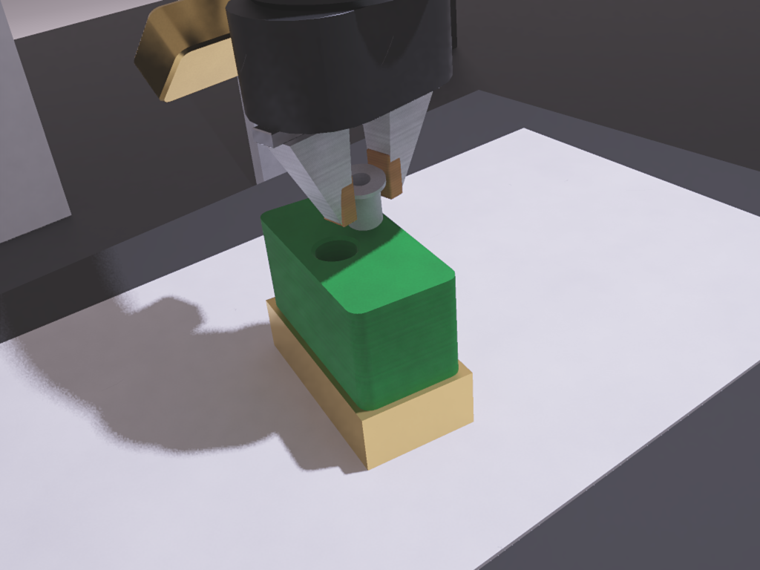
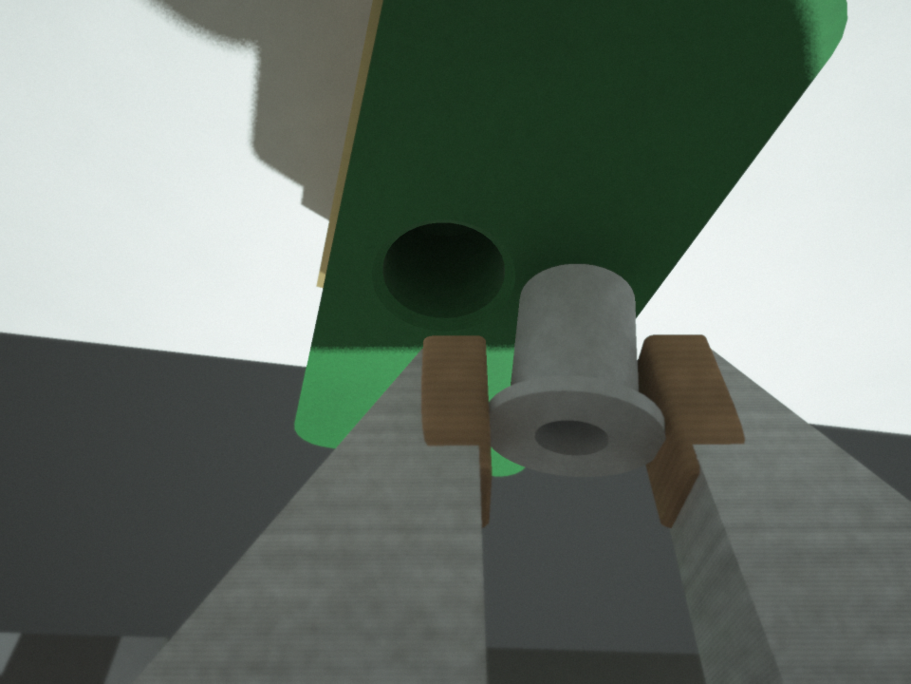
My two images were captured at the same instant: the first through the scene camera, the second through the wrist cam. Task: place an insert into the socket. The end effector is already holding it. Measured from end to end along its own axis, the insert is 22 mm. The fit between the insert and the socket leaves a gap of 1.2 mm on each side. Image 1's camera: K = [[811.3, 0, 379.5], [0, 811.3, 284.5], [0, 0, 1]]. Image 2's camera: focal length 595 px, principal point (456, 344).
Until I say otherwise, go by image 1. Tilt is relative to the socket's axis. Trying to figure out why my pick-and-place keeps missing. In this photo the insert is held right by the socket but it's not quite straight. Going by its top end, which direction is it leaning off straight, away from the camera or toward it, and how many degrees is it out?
Toward the camera, 11°

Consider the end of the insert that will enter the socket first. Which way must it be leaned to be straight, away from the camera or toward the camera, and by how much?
Toward the camera, 11°

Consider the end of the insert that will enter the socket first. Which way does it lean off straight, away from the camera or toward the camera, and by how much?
Away from the camera, 11°

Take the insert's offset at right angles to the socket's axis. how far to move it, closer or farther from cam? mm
closer, 13.4 mm

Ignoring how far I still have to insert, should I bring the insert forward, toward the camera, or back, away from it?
I should bring it forward.

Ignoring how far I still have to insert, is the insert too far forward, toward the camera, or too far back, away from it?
It's too far back.

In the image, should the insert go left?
Yes

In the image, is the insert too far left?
No
